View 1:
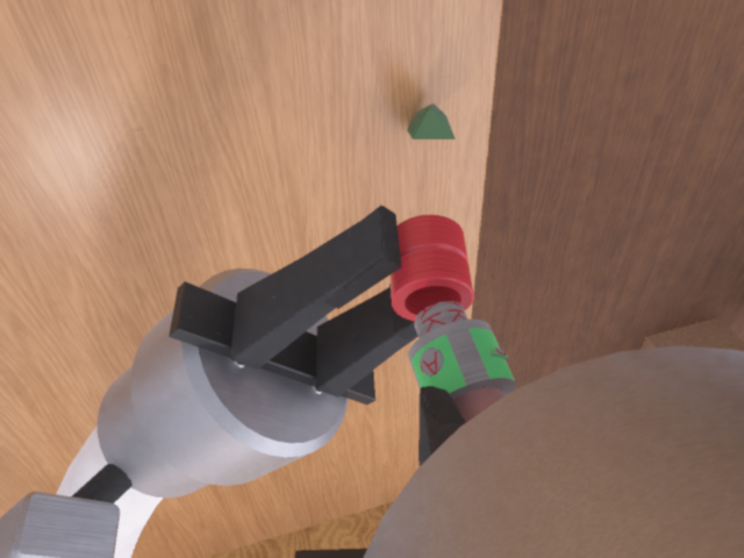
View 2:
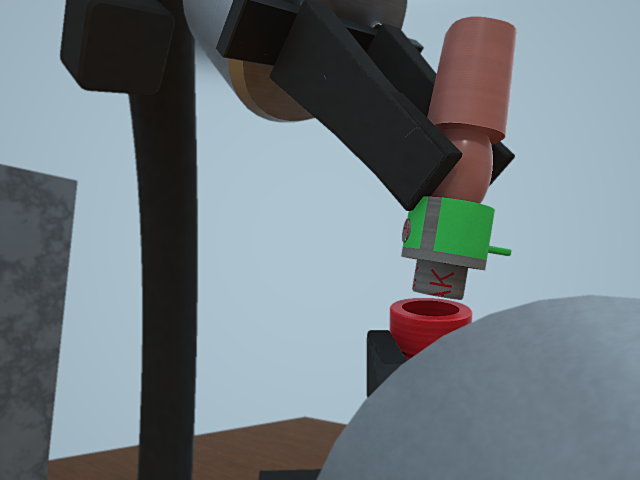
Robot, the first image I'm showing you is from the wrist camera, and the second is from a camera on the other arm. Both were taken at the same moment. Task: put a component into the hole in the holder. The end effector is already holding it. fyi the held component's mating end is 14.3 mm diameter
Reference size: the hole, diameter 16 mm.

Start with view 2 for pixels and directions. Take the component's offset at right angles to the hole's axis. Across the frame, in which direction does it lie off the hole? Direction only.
right

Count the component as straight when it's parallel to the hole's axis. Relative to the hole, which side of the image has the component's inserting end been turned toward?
Left

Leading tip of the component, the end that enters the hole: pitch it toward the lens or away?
Away

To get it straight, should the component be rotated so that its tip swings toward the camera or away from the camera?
Away from the camera
